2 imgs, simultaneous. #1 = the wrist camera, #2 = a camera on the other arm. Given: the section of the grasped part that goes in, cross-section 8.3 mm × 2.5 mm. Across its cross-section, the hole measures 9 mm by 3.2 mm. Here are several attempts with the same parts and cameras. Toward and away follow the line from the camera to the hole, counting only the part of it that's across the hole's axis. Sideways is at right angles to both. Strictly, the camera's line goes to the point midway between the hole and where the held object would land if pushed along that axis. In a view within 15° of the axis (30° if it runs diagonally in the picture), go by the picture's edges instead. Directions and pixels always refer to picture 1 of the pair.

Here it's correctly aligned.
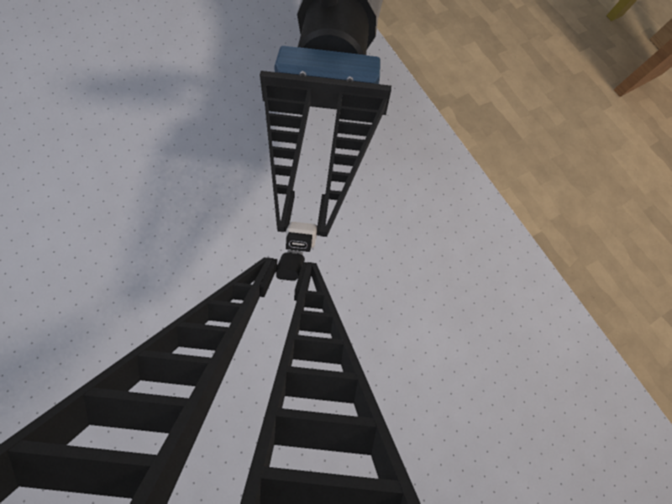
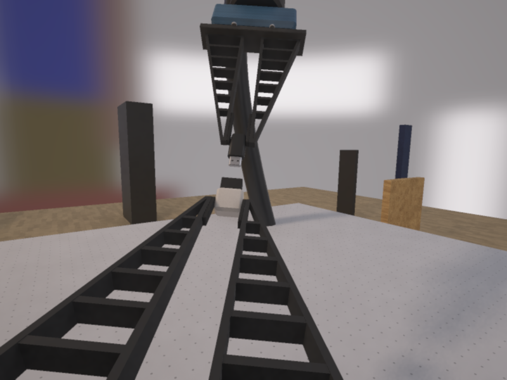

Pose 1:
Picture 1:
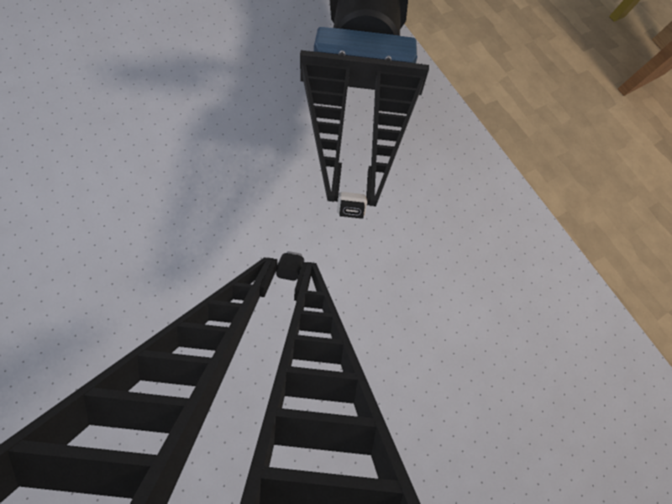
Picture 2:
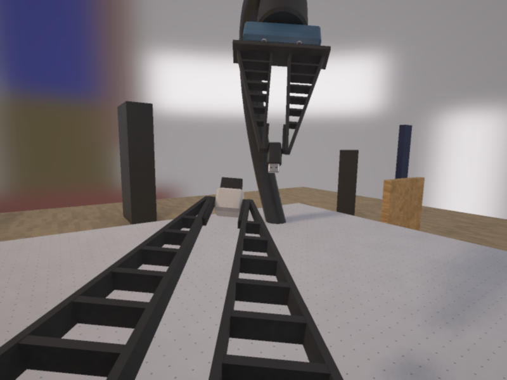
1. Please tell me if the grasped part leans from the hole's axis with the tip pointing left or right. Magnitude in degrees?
0°

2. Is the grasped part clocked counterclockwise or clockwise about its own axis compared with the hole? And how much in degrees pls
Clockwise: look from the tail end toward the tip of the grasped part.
clockwise, 5°

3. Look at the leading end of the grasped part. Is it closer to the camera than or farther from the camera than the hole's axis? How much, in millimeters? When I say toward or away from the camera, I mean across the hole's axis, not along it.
farther, 21.6 mm

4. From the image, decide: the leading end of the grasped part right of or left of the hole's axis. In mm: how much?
left, 25.1 mm

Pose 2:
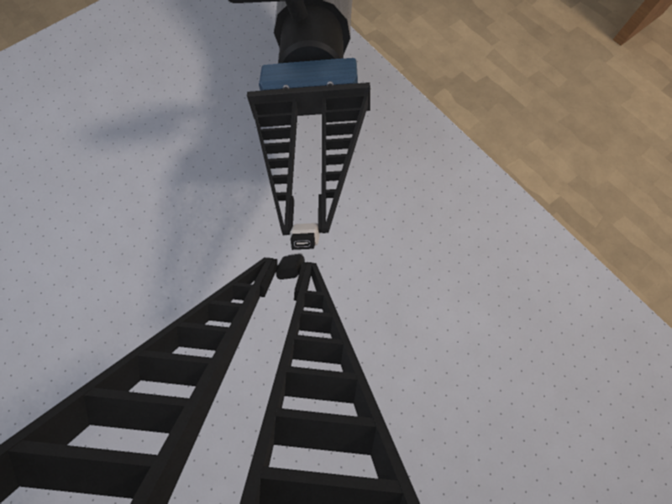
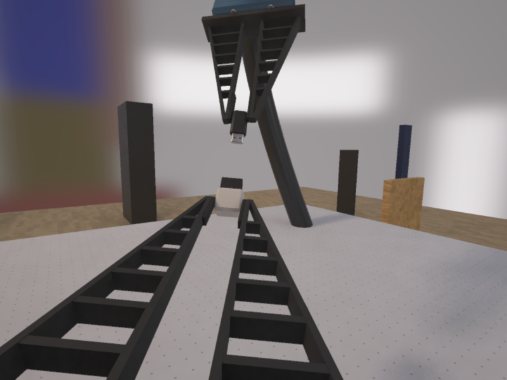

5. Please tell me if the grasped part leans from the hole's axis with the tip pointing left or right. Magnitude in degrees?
right, 2°

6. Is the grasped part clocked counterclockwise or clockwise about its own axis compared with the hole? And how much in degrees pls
counterclockwise, 4°

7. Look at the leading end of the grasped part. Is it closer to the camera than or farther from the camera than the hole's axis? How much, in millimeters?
closer, 3.7 mm

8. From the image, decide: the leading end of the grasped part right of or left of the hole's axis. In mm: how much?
left, 1.3 mm
